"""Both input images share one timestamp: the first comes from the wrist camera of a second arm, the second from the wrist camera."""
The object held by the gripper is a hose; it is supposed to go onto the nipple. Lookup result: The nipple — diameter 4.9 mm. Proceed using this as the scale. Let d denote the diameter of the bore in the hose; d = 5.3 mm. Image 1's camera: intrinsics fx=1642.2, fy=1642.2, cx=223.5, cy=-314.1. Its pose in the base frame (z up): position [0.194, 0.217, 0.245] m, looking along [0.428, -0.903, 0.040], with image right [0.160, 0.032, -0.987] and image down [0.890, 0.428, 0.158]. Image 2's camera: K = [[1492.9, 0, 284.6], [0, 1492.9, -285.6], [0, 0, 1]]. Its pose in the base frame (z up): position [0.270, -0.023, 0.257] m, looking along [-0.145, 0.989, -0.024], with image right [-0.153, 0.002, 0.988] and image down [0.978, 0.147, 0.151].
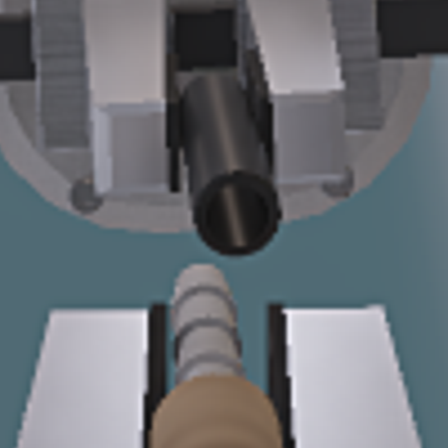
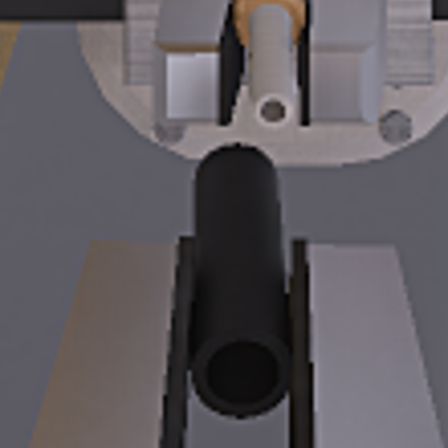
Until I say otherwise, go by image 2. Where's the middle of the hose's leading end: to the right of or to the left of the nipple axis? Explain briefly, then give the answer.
Leading end at [236, 179], nipple at [273, 111]
Gap along the axis ≈ 12.9 mm
Pushed straight on, it lands at [236, 110]
Its miss has a component of 36.6 px left
Scale that way ≈ 10.35 px/mm
Offset = 36.6 / 10.35 = 3.5 mm
So: left
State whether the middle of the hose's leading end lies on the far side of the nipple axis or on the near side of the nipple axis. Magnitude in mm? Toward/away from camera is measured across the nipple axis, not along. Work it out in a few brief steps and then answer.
Image 2: leading end at [236, 179], nipple at [273, 111]
Image 1: leading end at [237, 215], nipple at [201, 287]
Let g be the gap along the axis, d the offset away from image 2's camera, and s the offset to the right in image 2
s ≈ -3.5 mm
In image 2 it looks 5.7 mm out along the axis: 0.46 g + 0.89 d + 0.02 s = 5.7
In image 1 it looks 5.3 mm out along the axis: 0.42 g - 0.91 d + 0.07 s = 5.3
Solving: g = 12.9 mm, d = -0.2 mm
So: 0.2 mm to the near side
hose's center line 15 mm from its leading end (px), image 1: [223, 150]
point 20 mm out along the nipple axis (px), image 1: [191, 186]
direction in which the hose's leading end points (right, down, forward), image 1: [0.08, 0.08, -0.99]
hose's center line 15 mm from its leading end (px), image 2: [239, 279]
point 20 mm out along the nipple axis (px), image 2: [277, 225]
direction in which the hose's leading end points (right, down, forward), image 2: [-0.05, -0.22, 0.98]
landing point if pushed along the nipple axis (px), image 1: [248, 283]
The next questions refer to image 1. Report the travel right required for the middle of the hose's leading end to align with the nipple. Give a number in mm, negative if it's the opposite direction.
-3.5
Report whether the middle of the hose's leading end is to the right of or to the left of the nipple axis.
right
